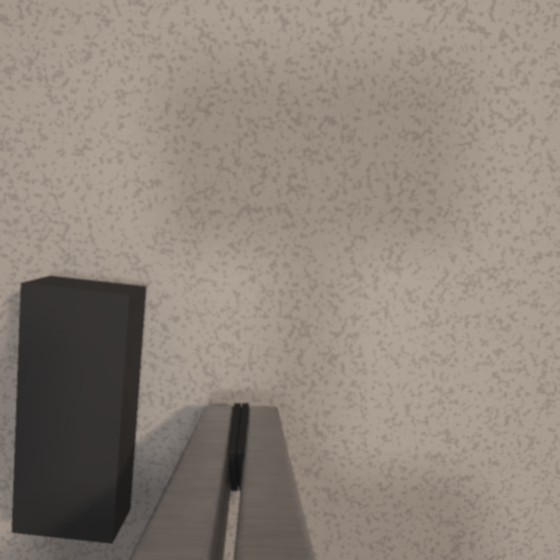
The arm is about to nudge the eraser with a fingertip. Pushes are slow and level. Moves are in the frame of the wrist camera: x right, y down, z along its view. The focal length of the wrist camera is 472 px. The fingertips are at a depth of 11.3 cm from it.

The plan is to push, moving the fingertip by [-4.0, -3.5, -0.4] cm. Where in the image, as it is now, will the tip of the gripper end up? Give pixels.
[70, 274]

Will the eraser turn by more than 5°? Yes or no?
Yes

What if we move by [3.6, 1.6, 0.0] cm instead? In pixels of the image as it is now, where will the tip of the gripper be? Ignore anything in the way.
[392, 490]

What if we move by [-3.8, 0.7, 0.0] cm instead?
[83, 449]

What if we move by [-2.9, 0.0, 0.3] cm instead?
[127, 418]
